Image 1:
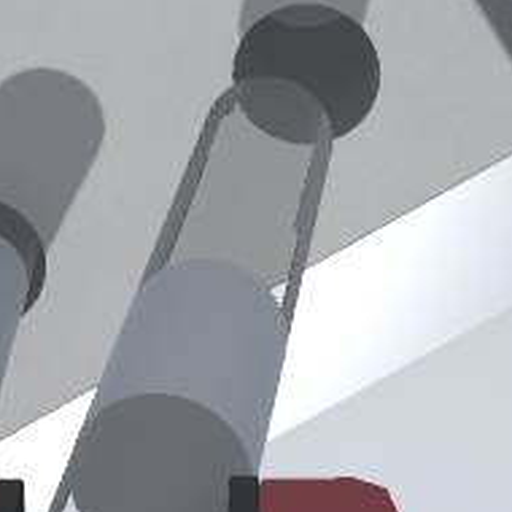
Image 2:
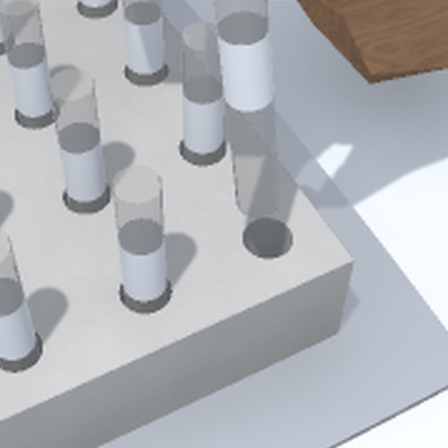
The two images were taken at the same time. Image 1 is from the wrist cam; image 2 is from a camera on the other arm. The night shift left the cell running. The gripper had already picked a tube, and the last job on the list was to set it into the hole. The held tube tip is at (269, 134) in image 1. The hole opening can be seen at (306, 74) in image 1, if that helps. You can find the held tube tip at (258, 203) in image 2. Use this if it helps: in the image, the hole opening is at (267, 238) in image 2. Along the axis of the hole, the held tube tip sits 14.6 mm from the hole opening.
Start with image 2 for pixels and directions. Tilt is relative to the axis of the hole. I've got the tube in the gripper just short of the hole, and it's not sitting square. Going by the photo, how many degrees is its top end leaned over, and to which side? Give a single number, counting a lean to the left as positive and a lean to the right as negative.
6°

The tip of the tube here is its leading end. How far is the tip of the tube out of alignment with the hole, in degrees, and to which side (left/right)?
6 degrees, right
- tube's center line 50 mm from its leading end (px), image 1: (181, 415)
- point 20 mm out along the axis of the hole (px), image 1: (307, 155)
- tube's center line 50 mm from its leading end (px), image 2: (245, 56)
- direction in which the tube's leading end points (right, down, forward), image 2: [0.13, 0.53, 0.84]
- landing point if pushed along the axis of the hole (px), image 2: (255, 238)
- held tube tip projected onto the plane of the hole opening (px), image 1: (271, 76)
